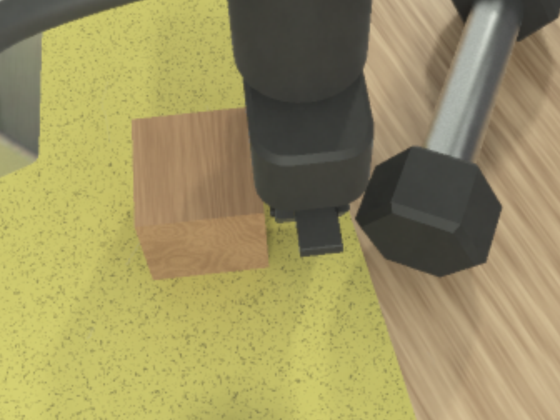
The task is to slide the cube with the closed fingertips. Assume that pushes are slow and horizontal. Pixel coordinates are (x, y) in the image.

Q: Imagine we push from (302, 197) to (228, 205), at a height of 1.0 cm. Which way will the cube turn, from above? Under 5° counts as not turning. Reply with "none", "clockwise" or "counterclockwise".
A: none
